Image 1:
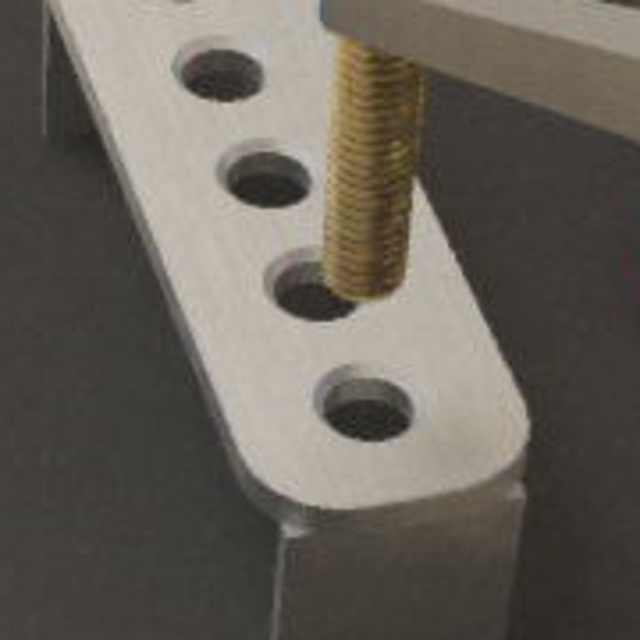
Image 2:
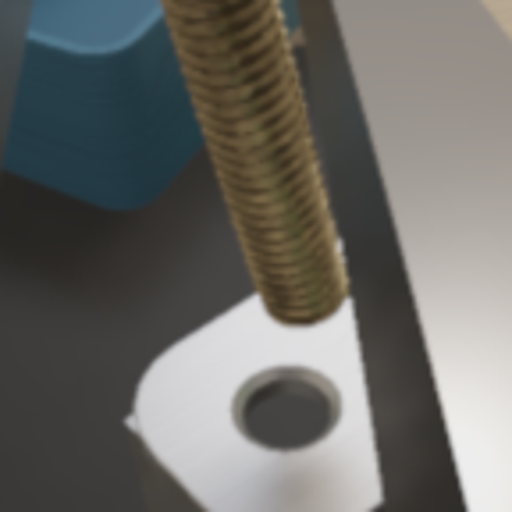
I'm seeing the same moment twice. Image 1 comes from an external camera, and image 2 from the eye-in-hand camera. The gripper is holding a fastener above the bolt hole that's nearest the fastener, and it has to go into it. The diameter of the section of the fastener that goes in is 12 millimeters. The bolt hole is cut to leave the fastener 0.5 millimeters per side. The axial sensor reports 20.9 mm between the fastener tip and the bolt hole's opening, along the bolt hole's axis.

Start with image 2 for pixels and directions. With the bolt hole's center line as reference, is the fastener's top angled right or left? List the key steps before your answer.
Tip at (305, 296)
30 mm back along its center line: (260, 140)
If it were straight, that would be at (299, 129)
The difference has a component of 40.0 px left
At about 8.75 px/mm, that's 40.0 / 8.75 = 4.6 mm
Its top leans asin(4.6 / 30) = 9° that way, so its tip points right
So: Left
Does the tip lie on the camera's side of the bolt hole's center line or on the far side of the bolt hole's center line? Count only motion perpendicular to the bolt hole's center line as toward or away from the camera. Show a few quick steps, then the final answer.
Image 2: tip at (305, 296), bolt hole at (286, 407)
Image 1: tip at (363, 271), bolt hole at (369, 401)
Let g be the gap along the axis, d the offset away from image 2's camera, and s the offset to the right in image 2
s ≈ 3.1 mm
In image 2 it looks 14.9 mm out along the axis: 0.56 g + 0.83 d - 0.01 s = 14.9
In image 1 it looks -2.7 mm across the axis (right is positive): -0.95 d + 0.3 s = -2.7
Solving: g = 21.0 mm, d = 3.8 mm
So: Far side
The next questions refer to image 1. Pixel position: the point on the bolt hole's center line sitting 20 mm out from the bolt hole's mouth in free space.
(380, 298)
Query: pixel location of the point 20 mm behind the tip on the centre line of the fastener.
(370, 178)
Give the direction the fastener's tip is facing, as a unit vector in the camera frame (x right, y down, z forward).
[0.05, 0.56, 0.83]
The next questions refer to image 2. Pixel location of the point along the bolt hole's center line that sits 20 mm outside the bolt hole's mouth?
(282, 324)
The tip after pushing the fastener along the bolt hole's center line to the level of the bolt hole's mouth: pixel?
(307, 385)
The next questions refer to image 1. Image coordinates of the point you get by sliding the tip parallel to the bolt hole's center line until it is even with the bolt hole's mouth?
(352, 379)
